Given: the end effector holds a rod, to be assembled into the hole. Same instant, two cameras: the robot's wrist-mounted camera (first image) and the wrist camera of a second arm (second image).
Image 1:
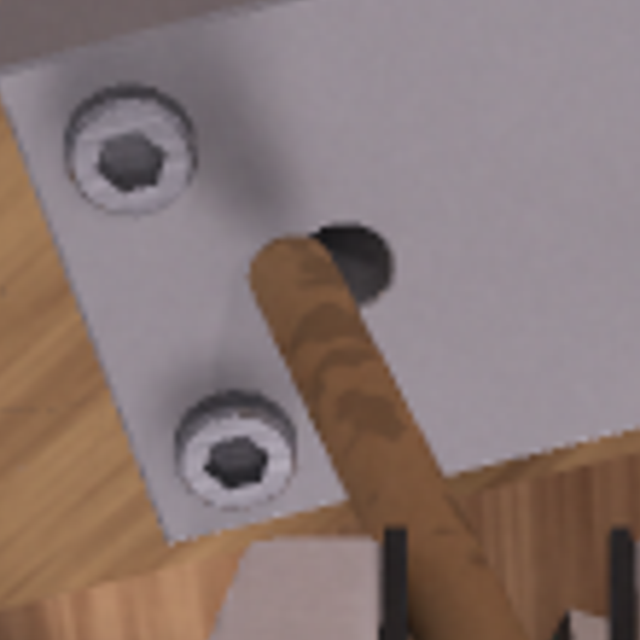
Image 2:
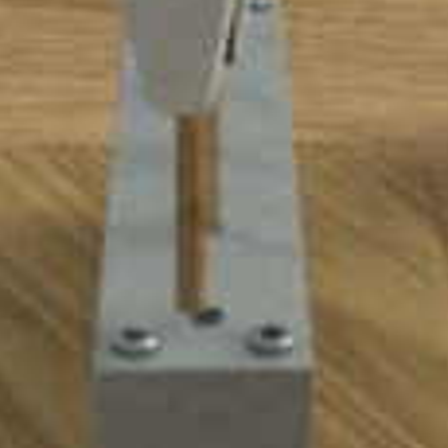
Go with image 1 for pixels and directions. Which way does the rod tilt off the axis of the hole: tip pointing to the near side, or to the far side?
far side
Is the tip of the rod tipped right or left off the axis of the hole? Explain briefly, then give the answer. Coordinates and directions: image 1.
Tip at (288, 268)
30 mm back along its center line: (446, 590)
If it were straight, that would be at (310, 624)
The difference has a component of 138.4 px right
At about 23.56 px/mm, that's 138.4 / 23.56 = 5.9 mm
Its tail end leans asin(5.9 / 30) = 11° that way, so its tip points left
Final answer: left
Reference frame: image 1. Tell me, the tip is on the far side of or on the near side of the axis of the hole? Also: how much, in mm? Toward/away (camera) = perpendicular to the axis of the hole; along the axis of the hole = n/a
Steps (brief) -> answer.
Image 1: tip at (288, 268), hole at (344, 267)
Image 2: tip at (191, 310), hole at (205, 315)
Let g be the gap along the axis, d the offset away from image 1's camera, and s the offset to the right in image 1
s ≈ -2.8 mm
In image 1 it looks -0.2 mm out along the axis: 0.5 g + 0.86 d + 0.02 s = -0.2
In image 2 it looks 0.7 mm out along the axis: 0.86 g - 0.1 d + 0.49 s = 0.7
Solving: g = 2.2 mm, d = -1.5 mm
Final answer: near side, 1.5 mm
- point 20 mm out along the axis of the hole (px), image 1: (364, 486)
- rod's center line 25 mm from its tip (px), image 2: (191, 128)
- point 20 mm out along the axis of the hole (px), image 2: (204, 183)
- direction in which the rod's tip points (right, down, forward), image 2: [0.01, 0.89, 0.46]
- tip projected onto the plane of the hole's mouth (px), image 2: (191, 324)
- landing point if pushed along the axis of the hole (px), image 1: (287, 246)
